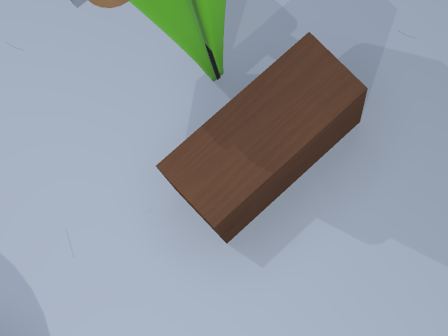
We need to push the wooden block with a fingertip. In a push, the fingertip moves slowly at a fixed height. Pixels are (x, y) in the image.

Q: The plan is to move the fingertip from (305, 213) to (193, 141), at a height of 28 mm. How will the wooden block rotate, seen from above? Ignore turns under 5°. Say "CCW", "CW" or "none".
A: CW
